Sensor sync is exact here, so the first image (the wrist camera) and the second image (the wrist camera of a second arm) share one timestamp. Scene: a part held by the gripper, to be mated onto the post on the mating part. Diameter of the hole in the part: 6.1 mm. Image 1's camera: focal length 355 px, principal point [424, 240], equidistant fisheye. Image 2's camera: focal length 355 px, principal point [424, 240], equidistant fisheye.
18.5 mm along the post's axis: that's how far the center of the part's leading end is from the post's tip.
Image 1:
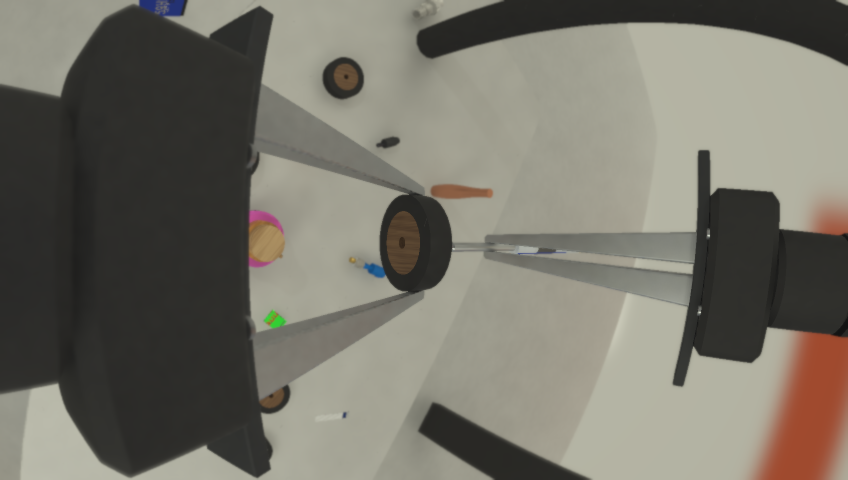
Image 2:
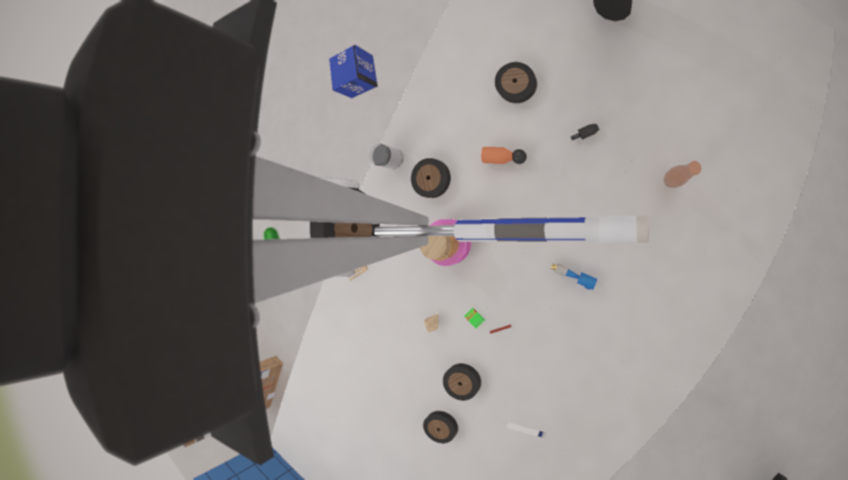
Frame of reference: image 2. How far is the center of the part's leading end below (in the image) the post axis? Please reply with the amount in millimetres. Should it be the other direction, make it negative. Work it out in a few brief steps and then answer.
Leading end at [354, 227], post at [376, 231]
Gap along the axis ≈ 18.5 mm
Pushed straight on, it lands at [376, 227]
Its miss has a component of 3.9 px up in the image
Scale that way ≈ 1.75 px/mm
Offset = 3.9 / 1.75 = 2.2 mm
=> -2.2
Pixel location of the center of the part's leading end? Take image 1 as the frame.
[423, 242]
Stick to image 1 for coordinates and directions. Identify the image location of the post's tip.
[450, 247]
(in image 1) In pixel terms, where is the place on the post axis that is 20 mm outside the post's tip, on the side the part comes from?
[421, 247]
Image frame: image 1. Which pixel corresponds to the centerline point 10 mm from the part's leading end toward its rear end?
[407, 242]
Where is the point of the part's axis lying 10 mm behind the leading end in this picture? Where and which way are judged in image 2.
[343, 228]
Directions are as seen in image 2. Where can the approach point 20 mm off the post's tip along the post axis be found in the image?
[352, 231]
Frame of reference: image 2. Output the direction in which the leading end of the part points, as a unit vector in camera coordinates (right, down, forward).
[0.82, 0.00, -0.57]
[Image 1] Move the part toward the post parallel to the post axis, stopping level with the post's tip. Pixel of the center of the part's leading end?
[450, 243]
